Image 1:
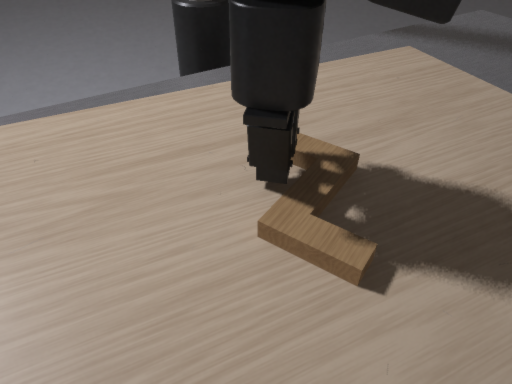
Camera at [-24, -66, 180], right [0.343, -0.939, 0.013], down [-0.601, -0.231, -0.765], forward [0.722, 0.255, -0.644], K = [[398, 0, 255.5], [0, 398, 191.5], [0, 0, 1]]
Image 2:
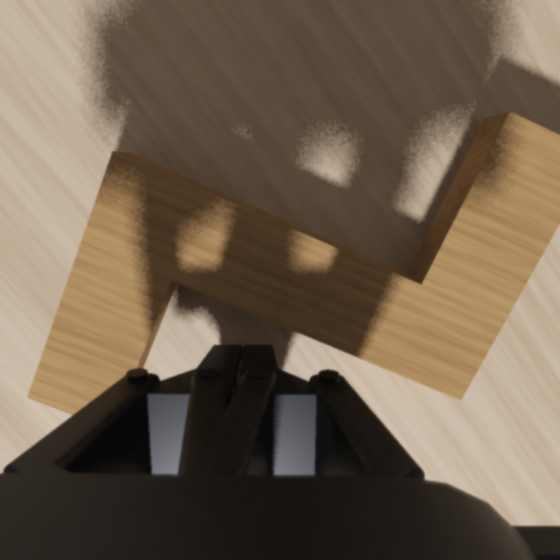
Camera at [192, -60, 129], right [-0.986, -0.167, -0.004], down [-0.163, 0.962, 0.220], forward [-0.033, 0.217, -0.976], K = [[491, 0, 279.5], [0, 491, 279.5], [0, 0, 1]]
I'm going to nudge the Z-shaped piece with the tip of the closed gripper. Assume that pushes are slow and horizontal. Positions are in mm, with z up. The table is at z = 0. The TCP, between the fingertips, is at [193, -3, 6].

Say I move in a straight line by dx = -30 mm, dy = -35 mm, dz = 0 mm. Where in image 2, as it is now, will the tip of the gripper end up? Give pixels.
[378, 274]

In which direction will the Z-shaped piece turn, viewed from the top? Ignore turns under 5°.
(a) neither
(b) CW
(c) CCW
c
